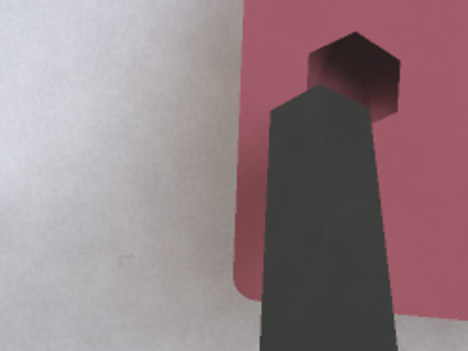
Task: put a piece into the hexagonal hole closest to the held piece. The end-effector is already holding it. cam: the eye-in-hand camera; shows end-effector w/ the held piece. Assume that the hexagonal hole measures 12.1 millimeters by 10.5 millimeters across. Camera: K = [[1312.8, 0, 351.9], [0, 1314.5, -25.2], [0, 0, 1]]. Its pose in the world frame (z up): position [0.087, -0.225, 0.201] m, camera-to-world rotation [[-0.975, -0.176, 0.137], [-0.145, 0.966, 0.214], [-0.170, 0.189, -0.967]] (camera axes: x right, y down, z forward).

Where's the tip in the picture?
[320, 133]
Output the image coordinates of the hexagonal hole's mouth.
[353, 82]
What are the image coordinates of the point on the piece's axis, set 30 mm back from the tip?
[326, 302]
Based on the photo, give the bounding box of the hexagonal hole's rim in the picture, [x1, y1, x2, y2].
[306, 33, 400, 131]
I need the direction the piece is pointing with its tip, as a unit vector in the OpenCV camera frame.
[-0.04, -0.34, 0.94]
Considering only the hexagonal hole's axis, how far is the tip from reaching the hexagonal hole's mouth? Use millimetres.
14.7 mm
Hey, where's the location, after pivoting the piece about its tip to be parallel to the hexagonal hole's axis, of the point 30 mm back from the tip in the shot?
[275, 250]
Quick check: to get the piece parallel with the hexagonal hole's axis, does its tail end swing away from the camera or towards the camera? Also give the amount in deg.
Towards, 6°
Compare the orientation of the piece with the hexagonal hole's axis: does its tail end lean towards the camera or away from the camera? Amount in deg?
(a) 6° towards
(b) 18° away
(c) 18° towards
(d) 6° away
d
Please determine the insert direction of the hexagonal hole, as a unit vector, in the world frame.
[0.07, 0.01, -1.00]
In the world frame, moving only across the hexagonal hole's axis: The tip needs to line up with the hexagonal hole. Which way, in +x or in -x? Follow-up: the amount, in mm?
-x, 1.7 mm
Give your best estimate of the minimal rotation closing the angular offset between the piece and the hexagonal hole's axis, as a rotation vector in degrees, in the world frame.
[8, 9, 1]
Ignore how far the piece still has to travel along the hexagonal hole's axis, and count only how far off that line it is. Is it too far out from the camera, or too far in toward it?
Too far out from the camera, 1.9 mm.
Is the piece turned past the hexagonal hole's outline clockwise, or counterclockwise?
counterclockwise
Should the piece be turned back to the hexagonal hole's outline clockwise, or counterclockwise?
clockwise
